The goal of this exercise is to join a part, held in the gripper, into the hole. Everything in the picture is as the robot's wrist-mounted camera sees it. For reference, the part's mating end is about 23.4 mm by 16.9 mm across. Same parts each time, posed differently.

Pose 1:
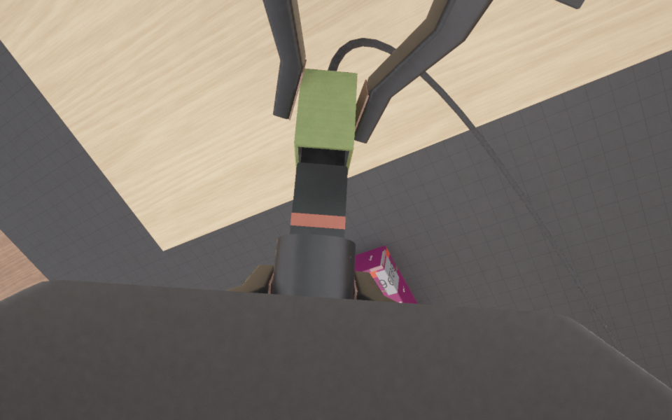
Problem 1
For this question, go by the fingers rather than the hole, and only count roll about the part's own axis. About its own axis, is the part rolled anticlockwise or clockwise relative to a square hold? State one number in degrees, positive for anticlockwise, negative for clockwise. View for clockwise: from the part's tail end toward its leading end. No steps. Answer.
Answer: 0
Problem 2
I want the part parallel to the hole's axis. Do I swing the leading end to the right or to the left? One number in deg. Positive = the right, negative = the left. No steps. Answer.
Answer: 0
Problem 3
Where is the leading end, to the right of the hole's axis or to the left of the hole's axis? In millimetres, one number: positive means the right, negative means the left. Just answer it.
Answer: 0
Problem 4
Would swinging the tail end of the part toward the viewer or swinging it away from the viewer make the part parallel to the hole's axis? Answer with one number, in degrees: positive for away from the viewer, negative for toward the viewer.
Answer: 0
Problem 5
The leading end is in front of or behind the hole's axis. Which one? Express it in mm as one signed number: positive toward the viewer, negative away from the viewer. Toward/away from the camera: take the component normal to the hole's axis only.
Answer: 0
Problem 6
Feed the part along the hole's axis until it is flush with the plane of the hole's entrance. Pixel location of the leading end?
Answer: (322, 163)

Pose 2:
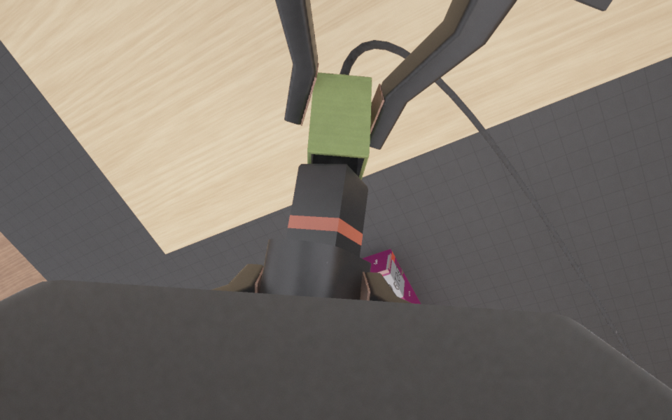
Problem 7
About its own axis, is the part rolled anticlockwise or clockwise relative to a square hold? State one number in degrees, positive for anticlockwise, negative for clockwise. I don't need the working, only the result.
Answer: 25
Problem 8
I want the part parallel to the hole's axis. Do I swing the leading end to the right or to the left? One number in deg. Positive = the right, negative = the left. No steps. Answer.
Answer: -5
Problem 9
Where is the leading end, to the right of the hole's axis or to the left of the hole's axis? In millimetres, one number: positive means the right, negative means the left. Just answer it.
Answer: 0
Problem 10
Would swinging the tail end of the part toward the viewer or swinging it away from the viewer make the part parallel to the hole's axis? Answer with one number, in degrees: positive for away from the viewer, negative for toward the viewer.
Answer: -6
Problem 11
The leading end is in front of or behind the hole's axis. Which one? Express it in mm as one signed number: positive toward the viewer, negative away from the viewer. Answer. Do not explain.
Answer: 0
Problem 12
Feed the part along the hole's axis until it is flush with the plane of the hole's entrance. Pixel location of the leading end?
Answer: (336, 171)

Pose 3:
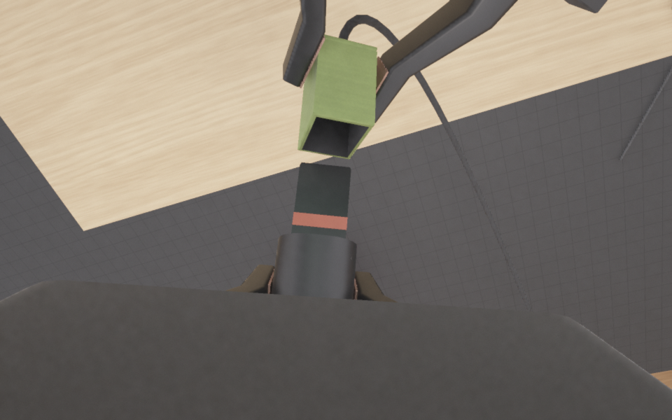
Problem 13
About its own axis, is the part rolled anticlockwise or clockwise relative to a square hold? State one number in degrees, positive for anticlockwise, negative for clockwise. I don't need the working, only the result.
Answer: 0
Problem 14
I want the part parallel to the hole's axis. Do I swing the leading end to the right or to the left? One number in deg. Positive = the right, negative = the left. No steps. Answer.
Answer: -1
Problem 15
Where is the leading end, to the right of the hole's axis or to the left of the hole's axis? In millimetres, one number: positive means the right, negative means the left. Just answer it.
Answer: -2
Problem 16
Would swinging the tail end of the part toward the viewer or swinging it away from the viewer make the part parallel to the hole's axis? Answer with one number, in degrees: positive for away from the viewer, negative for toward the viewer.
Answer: 0
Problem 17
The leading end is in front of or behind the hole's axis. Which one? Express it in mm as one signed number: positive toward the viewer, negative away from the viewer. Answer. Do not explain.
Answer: -12
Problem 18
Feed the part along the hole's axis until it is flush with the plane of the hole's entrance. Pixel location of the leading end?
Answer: (326, 154)

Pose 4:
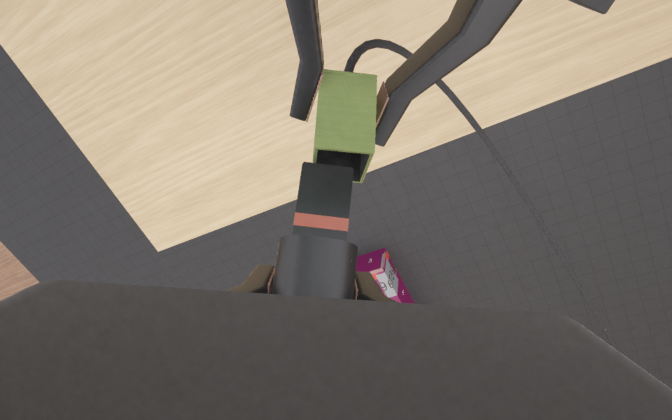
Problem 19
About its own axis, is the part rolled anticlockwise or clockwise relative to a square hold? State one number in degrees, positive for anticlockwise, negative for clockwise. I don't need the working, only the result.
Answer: 0
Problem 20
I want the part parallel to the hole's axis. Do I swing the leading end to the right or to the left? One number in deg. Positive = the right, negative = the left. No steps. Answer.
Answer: -3
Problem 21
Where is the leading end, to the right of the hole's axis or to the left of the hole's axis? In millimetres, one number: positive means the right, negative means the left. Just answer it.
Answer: -4
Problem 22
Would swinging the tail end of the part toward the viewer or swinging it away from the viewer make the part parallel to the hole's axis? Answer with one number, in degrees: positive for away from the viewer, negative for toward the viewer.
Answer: -1
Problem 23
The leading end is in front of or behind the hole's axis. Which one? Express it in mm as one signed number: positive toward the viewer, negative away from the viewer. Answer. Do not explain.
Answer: -2
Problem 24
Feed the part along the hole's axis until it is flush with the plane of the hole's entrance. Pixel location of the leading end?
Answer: (327, 168)

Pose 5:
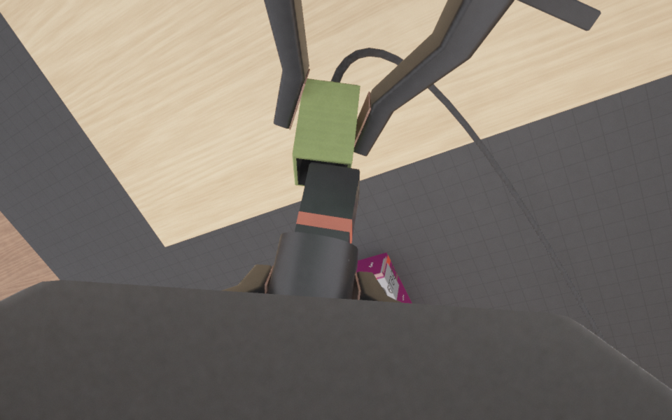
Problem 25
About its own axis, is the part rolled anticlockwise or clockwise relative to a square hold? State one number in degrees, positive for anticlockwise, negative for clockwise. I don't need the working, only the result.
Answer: 6
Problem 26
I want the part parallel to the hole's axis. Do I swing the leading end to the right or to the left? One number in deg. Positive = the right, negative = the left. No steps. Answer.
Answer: -4
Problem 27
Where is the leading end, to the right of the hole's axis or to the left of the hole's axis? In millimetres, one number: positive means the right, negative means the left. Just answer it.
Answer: 6
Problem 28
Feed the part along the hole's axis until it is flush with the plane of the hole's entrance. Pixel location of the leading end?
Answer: (336, 177)

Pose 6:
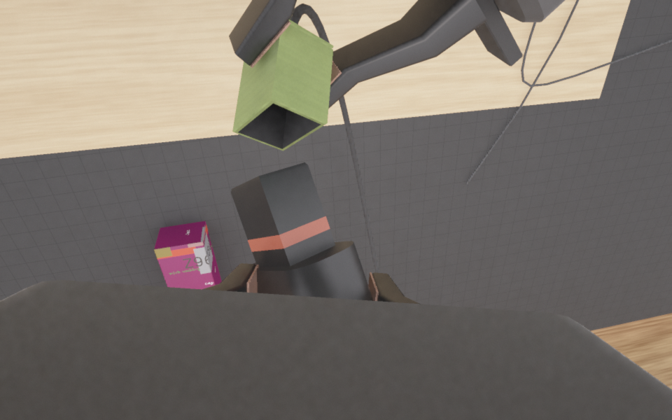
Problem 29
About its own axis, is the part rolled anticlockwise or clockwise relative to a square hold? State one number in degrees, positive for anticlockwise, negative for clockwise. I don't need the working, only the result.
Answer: -34
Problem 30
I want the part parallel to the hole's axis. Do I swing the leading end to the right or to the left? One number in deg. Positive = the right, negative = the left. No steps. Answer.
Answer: 26
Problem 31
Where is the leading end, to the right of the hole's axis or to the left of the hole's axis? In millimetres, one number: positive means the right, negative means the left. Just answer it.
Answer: -2
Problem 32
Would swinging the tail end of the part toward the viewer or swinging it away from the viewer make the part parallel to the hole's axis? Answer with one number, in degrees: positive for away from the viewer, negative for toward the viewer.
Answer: -19
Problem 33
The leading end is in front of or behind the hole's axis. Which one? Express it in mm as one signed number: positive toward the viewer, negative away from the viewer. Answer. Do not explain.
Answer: -3
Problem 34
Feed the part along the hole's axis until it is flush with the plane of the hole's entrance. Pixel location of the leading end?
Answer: (272, 132)

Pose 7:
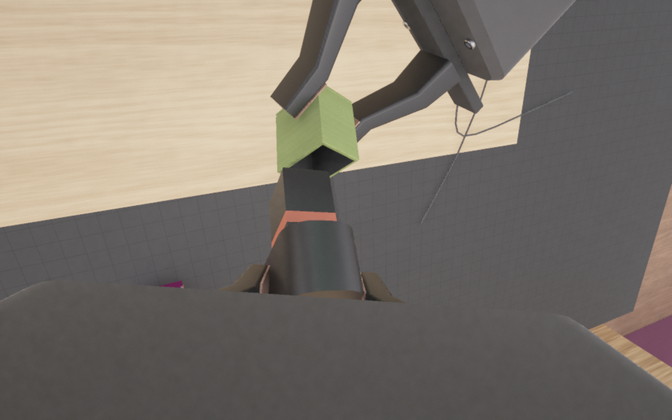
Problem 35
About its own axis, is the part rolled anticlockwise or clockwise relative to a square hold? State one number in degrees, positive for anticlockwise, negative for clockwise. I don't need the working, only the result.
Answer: -15
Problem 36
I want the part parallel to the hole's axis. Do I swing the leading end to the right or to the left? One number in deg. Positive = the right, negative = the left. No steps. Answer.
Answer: 3
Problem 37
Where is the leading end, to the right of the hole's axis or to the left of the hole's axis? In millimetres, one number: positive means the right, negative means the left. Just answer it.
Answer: -8
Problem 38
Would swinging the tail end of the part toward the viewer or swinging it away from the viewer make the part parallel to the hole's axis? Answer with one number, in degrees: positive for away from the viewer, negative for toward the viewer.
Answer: 3
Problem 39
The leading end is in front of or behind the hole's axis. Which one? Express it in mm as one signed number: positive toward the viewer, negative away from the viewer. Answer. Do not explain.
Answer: 3
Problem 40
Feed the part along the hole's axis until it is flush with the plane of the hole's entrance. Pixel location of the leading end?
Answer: (296, 163)
